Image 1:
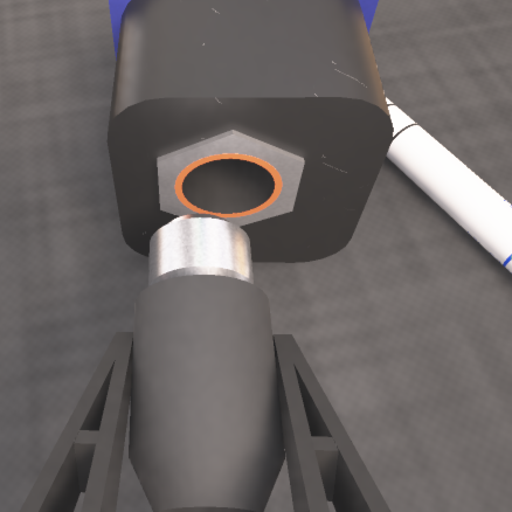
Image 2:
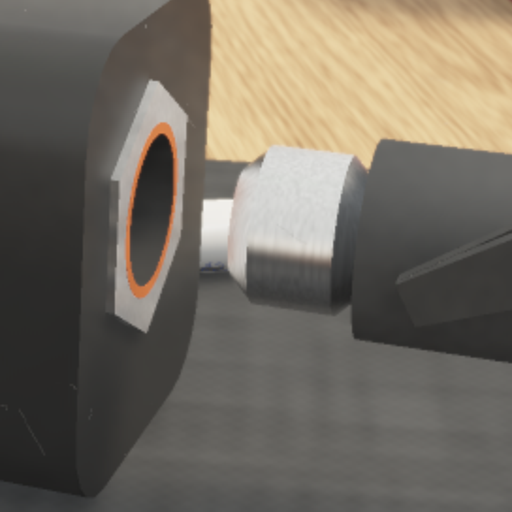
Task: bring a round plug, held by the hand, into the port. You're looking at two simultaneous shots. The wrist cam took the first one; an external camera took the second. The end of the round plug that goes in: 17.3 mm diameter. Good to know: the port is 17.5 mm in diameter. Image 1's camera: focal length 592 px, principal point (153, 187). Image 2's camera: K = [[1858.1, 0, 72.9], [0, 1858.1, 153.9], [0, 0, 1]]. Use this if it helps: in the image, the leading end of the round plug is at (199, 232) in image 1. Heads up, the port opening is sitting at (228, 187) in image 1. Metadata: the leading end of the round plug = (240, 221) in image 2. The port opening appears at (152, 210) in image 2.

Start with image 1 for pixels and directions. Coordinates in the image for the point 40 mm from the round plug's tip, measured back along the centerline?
(207, 484)
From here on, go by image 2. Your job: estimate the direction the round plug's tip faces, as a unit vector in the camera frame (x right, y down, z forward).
[-0.95, -0.12, 0.28]
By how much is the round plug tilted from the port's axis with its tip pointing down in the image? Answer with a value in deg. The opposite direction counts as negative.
0
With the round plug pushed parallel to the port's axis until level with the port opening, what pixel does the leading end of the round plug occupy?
(138, 206)
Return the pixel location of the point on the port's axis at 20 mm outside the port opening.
(327, 235)
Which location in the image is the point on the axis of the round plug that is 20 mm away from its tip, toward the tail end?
(426, 246)
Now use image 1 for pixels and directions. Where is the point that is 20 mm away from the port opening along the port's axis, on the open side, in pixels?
(231, 282)
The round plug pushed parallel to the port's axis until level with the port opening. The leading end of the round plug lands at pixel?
(198, 180)
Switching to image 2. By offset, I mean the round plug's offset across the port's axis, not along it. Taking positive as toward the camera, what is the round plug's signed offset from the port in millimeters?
+5.9 mm
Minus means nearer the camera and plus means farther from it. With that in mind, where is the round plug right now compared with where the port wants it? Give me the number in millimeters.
-5.9 mm
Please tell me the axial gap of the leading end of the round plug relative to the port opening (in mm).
11.5 mm
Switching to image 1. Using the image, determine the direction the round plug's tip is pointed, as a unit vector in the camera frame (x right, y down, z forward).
[0.02, -0.80, 0.60]
